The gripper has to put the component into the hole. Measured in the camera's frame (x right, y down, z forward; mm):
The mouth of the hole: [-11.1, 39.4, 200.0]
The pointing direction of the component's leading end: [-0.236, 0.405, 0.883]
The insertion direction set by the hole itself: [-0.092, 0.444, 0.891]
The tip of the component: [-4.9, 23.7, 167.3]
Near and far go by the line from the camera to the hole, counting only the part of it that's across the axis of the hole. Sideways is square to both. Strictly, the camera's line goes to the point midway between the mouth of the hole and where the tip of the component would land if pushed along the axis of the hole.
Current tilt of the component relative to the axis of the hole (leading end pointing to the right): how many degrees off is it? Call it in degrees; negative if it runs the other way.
-8.5

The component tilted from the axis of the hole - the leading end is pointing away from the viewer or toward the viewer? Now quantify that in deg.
Away, 0.5 degrees

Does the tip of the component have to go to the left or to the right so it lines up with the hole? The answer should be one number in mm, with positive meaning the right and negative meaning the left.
-3
